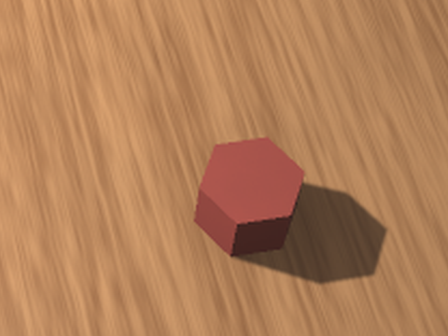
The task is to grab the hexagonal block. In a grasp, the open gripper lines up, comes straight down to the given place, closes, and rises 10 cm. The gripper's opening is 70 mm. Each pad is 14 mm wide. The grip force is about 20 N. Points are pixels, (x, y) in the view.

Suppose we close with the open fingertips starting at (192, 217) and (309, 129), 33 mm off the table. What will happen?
The fingers miss it, and close on air.
